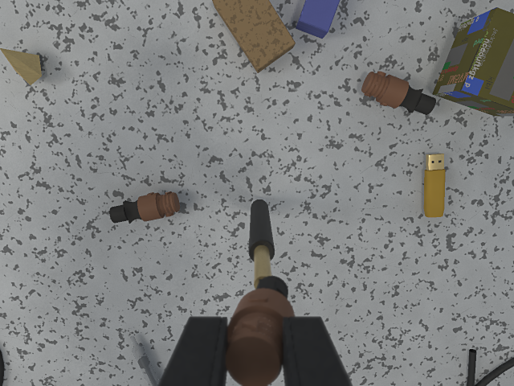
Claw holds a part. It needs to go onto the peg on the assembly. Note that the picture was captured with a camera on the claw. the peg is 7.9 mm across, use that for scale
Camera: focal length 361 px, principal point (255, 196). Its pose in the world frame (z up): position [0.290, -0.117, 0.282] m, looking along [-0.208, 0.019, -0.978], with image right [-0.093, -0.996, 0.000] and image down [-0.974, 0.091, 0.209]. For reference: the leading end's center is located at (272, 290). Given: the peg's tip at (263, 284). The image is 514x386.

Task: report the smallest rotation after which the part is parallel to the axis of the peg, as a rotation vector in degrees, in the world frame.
[8, -6, 0]
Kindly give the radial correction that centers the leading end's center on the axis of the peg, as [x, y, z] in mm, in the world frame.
[0.3, 3.5, 0.0]
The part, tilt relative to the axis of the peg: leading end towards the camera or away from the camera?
Away
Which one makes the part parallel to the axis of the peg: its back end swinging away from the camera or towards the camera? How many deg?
Away, 6.2°
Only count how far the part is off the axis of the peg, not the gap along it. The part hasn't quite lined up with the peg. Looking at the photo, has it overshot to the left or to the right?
It has overshot to the right.
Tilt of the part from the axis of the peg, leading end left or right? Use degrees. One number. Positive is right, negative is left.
8.2
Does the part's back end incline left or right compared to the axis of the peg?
Left
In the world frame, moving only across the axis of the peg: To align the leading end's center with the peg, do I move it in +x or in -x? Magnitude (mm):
0 mm
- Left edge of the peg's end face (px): (253, 285)
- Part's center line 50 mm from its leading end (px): (252, 360)
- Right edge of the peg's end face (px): (272, 284)
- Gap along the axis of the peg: 6 mm
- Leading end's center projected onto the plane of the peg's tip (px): (271, 284)
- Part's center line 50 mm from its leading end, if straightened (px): (281, 377)
